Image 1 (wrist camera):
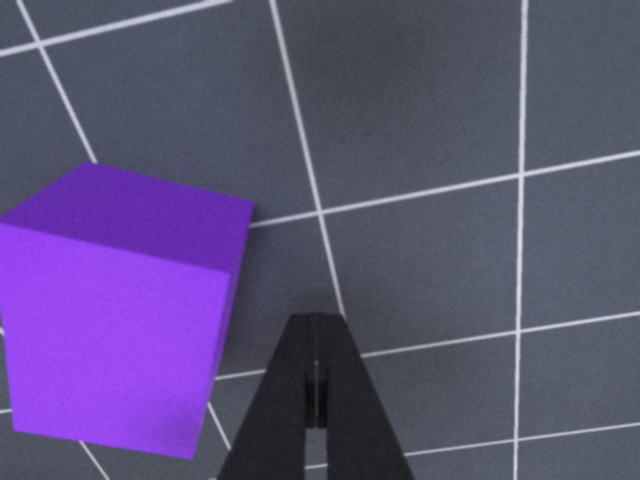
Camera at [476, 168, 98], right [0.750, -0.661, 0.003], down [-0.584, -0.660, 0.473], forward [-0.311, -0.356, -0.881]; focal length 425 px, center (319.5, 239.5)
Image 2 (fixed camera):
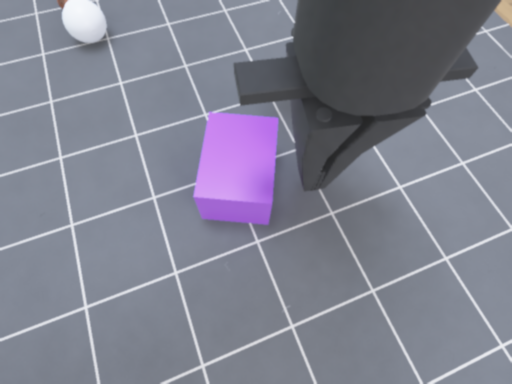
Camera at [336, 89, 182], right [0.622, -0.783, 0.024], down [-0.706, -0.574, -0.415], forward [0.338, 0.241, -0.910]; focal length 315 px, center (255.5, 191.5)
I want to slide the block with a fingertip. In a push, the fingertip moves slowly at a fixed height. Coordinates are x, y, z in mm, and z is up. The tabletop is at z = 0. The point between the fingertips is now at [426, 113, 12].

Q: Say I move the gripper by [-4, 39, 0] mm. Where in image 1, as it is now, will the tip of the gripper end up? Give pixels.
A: [191, 244]

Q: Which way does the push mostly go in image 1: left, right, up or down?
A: left

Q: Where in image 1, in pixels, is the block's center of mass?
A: [139, 310]

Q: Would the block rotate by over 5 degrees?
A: Yes

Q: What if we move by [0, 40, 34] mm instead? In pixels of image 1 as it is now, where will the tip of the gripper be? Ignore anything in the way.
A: [144, 330]
